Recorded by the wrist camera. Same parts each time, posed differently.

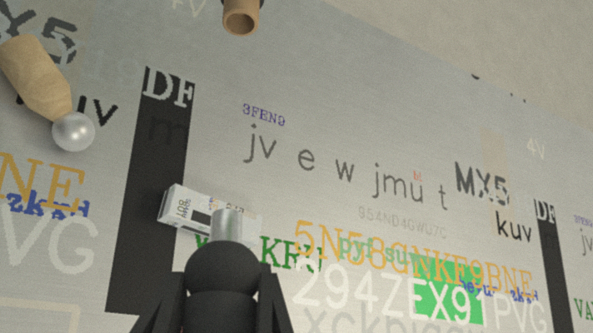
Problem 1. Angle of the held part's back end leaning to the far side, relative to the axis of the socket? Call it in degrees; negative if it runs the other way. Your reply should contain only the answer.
0

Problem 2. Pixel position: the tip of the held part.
(227, 215)

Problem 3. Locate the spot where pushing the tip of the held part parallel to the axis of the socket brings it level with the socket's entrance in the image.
(240, 23)

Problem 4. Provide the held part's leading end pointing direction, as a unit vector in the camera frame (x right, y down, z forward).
[0.00, -0.86, 0.51]

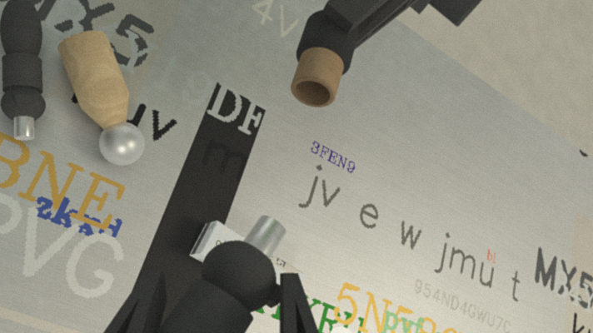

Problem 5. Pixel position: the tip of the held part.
(273, 224)

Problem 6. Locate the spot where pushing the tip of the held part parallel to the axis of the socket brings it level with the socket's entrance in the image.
(302, 129)

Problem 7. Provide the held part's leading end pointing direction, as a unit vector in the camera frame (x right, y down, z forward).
[0.51, -0.73, 0.45]

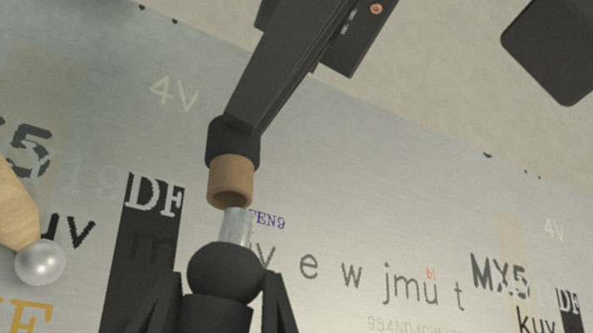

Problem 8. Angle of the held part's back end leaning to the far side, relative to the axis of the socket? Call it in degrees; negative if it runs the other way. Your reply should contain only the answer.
+13

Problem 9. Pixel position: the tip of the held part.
(240, 213)

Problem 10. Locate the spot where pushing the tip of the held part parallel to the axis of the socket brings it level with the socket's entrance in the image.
(241, 200)

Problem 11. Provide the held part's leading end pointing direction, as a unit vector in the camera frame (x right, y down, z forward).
[0.18, -0.90, 0.39]

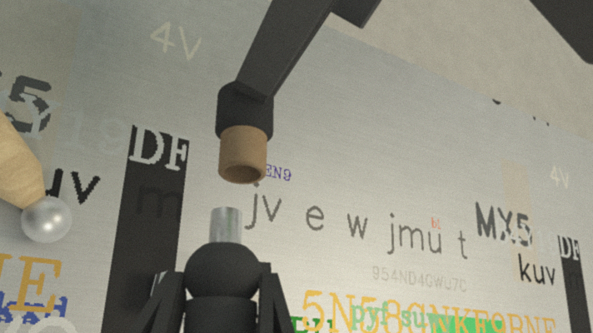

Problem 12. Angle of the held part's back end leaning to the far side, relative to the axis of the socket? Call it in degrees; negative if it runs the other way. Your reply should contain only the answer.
+4

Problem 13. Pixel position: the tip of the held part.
(226, 212)

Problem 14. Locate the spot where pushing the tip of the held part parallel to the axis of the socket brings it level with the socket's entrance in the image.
(228, 188)

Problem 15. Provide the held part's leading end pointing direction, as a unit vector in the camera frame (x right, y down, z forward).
[0.00, -0.91, 0.41]

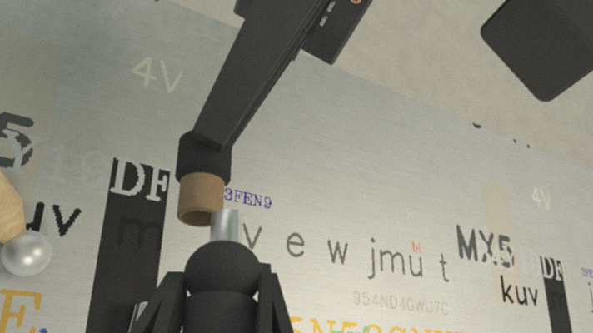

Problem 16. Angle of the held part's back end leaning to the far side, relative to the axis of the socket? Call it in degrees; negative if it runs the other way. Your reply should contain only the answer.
-1

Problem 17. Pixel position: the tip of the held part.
(227, 215)

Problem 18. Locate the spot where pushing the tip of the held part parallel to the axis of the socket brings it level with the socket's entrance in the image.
(227, 214)

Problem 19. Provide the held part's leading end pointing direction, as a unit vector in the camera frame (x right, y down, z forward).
[0.00, -0.86, 0.51]

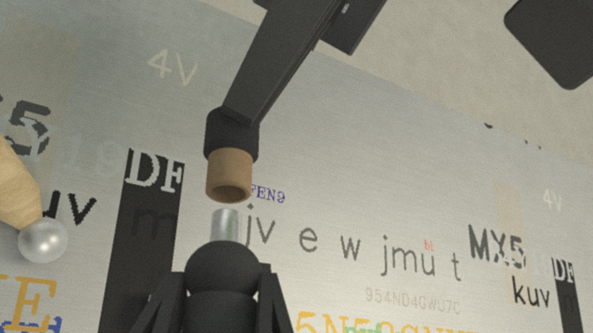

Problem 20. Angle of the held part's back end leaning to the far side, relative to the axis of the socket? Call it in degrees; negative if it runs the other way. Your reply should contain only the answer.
0

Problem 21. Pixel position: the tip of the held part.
(227, 215)

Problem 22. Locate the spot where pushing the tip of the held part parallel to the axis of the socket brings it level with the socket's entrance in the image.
(228, 197)

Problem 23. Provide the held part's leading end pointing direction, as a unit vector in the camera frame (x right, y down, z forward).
[0.00, -0.86, 0.51]

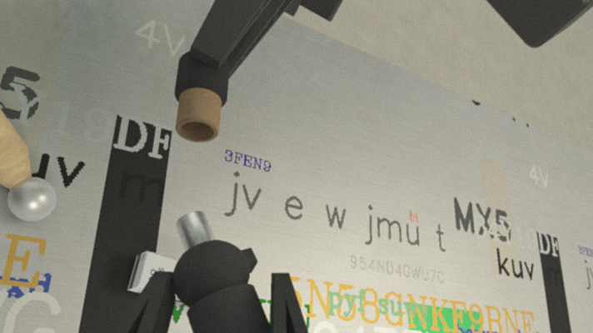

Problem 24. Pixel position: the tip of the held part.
(190, 219)

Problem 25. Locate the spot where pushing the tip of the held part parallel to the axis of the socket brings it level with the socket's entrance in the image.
(199, 136)

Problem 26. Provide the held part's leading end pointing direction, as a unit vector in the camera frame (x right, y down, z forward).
[-0.40, -0.81, 0.44]

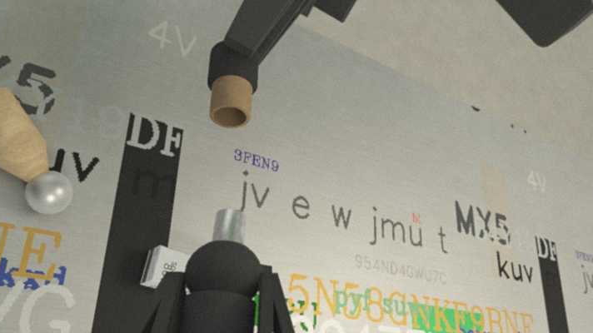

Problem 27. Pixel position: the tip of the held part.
(231, 215)

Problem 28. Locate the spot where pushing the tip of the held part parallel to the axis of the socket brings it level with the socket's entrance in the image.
(237, 119)

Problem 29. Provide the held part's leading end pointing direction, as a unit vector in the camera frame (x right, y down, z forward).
[0.05, -0.85, 0.52]
